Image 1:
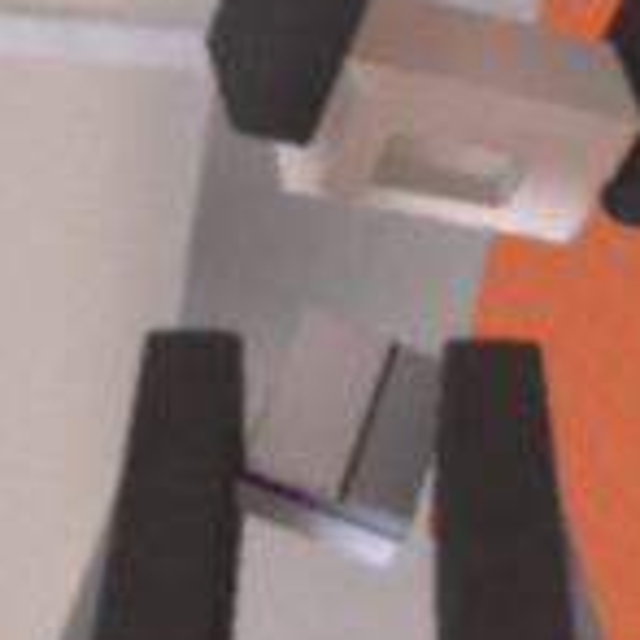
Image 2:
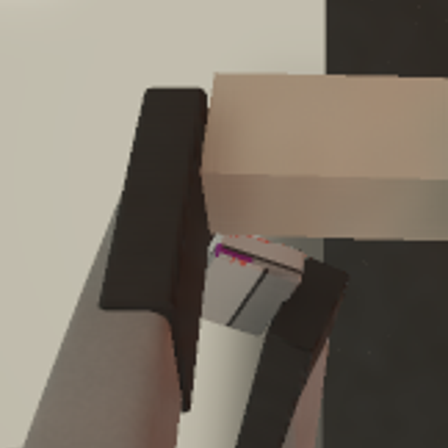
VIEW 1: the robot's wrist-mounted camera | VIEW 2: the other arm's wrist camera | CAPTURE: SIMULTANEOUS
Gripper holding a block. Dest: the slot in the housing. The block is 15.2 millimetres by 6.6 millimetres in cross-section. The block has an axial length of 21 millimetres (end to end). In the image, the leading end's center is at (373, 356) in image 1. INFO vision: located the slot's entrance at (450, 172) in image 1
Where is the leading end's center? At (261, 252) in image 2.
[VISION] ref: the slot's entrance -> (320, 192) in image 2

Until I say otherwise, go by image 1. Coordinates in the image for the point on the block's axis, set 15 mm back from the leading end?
(333, 467)
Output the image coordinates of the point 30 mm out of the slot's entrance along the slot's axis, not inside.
(508, 396)
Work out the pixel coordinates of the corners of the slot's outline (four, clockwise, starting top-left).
(390, 131), (535, 161), (506, 211), (364, 184)
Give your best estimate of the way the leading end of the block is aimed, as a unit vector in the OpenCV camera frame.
[0.27, -0.71, 0.65]
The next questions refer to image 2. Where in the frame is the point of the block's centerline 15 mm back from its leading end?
(233, 294)
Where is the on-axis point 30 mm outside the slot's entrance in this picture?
(323, 300)
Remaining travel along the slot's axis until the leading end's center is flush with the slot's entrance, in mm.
23.0 mm
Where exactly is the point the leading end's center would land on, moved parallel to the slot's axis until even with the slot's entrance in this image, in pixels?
(252, 165)
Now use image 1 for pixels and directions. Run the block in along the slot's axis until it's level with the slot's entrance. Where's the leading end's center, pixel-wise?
(340, 187)
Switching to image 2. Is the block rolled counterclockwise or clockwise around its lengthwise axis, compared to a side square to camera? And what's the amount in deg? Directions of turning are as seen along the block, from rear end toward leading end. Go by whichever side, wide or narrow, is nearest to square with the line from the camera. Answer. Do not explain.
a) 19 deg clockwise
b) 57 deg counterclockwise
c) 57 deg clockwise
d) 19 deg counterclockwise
a
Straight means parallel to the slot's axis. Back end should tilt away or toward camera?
toward
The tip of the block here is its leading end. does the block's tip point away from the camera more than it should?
no
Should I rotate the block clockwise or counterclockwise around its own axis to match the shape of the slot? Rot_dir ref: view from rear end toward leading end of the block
Clockwise
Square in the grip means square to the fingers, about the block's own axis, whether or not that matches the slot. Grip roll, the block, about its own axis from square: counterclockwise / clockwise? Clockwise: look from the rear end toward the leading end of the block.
Clockwise
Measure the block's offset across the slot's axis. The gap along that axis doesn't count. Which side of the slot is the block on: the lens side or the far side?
the far side
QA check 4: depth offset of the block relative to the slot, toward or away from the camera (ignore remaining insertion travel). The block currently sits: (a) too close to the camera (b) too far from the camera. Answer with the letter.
b
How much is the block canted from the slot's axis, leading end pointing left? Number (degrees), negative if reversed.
-23
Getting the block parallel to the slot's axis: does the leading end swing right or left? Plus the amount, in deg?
Left, 23 deg
